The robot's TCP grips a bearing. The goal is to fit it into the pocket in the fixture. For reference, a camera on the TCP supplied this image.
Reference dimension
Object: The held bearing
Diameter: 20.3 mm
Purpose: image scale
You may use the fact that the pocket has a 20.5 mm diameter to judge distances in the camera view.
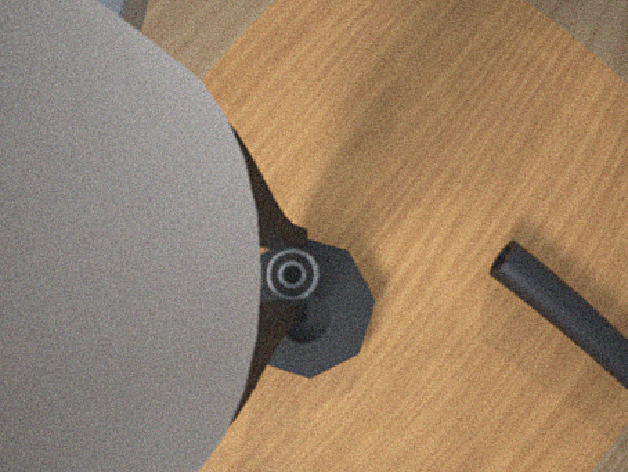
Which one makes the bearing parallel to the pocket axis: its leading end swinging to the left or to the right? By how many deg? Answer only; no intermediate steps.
right, 1.6°

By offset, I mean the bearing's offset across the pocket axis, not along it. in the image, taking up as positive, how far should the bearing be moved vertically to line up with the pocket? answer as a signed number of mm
-17 mm
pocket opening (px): [303, 317]
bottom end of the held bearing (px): [294, 275]
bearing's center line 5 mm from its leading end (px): [292, 274]
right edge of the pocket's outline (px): [328, 318]
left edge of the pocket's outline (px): [279, 317]
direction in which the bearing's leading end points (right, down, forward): [0.11, 0.03, 0.99]
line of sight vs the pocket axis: 11.0°

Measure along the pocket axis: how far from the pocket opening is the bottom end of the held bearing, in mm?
Unclear when looking along the axis: roughly 0 to 14 mm. A look from the side would help.
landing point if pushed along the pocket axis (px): [294, 275]
